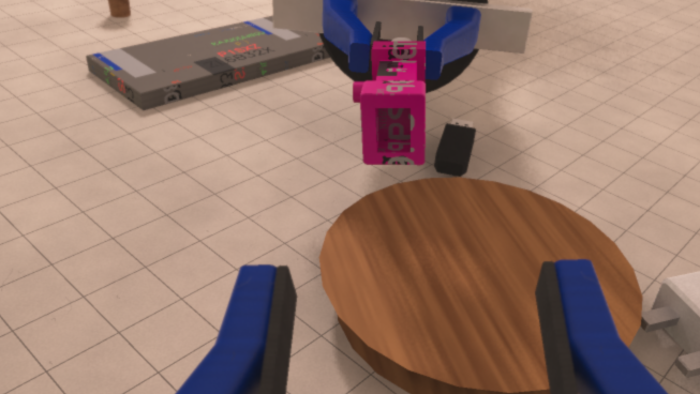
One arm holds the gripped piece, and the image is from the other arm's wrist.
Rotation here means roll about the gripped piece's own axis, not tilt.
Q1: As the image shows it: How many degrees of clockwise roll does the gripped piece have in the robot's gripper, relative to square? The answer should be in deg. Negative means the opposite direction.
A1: -5.9
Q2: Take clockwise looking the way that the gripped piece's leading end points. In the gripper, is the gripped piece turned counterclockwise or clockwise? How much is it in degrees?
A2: clockwise, 5.9 degrees
